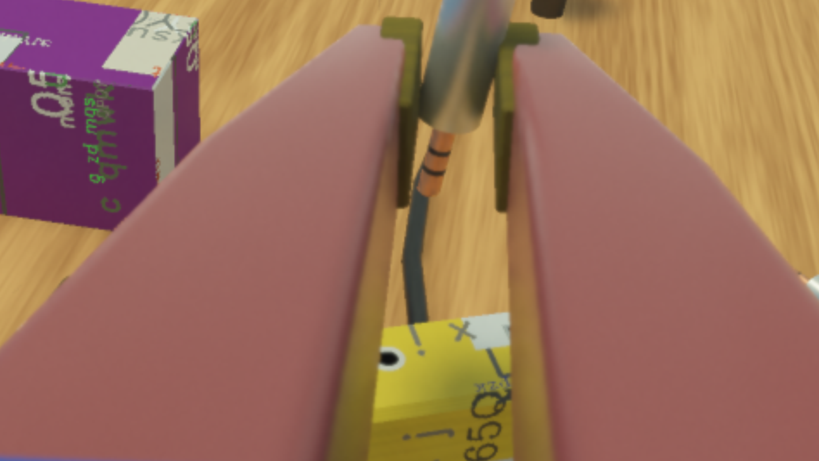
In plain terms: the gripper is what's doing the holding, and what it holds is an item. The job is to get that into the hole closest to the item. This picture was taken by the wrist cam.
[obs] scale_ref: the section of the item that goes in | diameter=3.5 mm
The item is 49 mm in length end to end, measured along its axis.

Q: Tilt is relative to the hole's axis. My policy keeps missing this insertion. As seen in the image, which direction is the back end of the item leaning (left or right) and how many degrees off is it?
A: Right, 7 degrees
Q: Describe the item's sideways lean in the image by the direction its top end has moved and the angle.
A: Right, 7°
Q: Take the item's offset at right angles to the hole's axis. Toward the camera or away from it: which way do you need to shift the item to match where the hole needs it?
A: Away
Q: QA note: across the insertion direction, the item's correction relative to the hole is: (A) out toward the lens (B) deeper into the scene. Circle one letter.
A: B
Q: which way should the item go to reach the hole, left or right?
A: left
